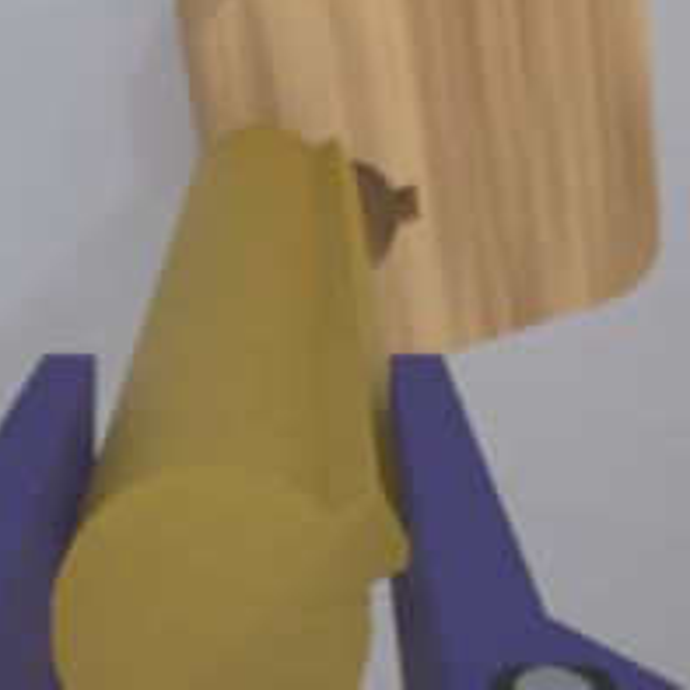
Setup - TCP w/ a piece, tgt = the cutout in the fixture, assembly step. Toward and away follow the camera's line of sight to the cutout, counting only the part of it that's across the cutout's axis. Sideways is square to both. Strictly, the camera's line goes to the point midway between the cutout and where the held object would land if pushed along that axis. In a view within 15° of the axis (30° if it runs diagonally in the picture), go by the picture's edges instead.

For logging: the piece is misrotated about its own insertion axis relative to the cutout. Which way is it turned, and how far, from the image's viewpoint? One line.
counterclockwise 19 degrees
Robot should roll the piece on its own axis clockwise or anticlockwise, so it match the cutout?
clockwise
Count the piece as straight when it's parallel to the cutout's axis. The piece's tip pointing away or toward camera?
away
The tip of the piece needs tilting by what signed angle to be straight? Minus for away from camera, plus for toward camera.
+16°
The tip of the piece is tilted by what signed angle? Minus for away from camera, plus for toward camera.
-16°
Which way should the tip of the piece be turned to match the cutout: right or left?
Left
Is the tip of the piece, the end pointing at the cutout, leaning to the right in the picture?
Yes
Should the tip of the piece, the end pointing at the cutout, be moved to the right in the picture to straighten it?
No
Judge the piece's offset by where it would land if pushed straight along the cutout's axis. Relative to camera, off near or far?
Near
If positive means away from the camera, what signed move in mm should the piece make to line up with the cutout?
+16 mm
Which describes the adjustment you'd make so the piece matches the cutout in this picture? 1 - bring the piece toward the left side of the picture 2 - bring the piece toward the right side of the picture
2
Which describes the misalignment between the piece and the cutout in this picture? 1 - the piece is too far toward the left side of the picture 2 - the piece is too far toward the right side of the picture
1
